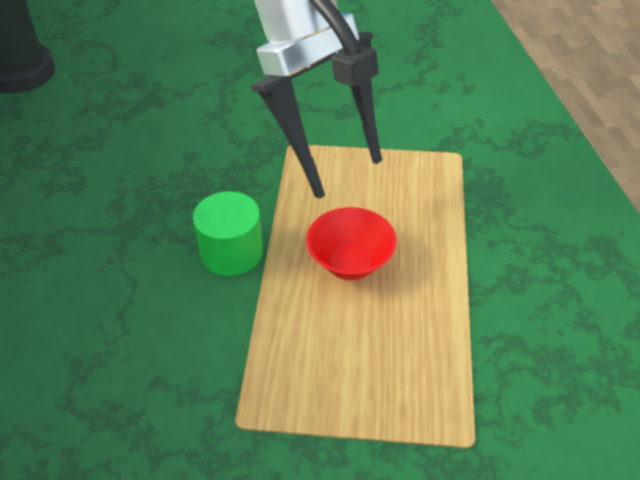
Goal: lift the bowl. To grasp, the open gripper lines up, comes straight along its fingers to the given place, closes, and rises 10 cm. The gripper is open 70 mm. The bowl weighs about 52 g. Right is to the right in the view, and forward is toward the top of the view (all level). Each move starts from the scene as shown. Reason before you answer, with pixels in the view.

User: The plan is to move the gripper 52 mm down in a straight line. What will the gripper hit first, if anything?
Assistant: Path of the gripper's tip: (349, 179) to (348, 215)
Height above the table: 62 mm to 10 mm
After 28 mm, a finger hits the bowl at (322, 214).
Answer: The bowl

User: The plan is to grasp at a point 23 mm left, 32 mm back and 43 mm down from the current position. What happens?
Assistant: Open fingertips: (300, 248) and (352, 215)
Their height above the table: 19 mm
Way in: clear.
The fingers overlap it by 18 mm from their tips.
They meet a corner or a slope.
That's too steep for friction to hold.
Answer: It slips out as the fingers close.

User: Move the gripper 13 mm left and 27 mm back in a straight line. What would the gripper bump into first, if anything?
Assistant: Path of the gripper's tip: (349, 179) to (337, 197)
Height above the table: 62 mm to 62 mm
Nothing is in the way.
Answer: Nothing
